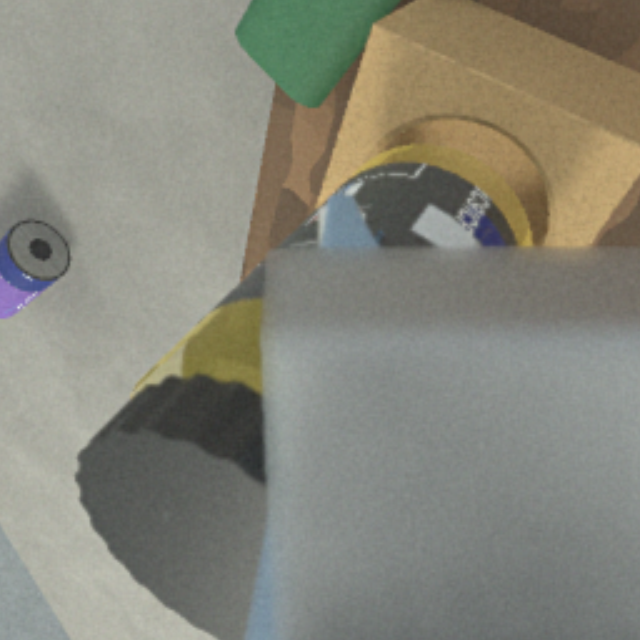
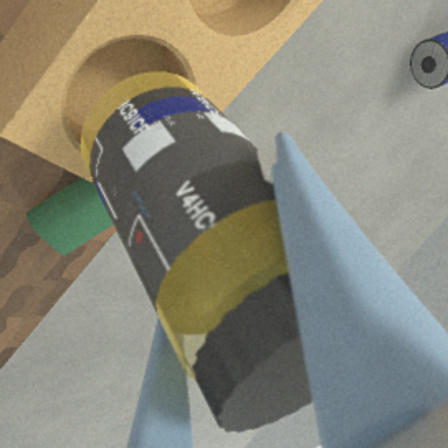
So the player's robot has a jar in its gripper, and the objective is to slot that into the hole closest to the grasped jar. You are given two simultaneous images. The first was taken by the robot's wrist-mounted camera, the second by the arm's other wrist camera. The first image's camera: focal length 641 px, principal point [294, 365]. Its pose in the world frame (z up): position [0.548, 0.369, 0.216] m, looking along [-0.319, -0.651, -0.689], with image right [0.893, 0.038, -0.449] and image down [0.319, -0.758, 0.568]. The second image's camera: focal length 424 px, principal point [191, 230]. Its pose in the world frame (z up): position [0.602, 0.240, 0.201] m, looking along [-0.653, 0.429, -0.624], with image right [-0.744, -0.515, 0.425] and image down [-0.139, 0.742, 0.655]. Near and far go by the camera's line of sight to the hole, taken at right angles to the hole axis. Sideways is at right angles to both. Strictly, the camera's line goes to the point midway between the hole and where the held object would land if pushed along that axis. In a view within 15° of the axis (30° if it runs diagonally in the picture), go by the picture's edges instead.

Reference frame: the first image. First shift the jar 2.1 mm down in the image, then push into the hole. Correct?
Yes. It's already straight, so go ahead.
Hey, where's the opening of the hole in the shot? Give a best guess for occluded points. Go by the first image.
[447, 219]
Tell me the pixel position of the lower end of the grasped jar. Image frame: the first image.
[428, 241]
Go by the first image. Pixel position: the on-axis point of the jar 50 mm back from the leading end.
[350, 355]
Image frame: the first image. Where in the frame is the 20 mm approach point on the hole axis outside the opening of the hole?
[424, 252]
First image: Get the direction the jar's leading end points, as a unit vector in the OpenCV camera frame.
[0.45, -0.57, 0.69]
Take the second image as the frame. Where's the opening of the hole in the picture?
[133, 107]
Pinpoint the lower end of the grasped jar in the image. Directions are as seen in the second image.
[146, 135]
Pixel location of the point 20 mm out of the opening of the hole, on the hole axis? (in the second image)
[151, 133]
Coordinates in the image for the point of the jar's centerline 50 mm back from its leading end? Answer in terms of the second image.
[207, 222]
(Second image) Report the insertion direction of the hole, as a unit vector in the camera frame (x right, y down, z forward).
[-0.43, -0.66, 0.62]
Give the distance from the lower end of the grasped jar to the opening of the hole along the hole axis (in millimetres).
18.0 mm
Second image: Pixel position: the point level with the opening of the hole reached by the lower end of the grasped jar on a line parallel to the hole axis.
[130, 112]
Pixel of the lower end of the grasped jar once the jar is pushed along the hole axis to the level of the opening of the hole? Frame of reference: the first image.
[449, 212]
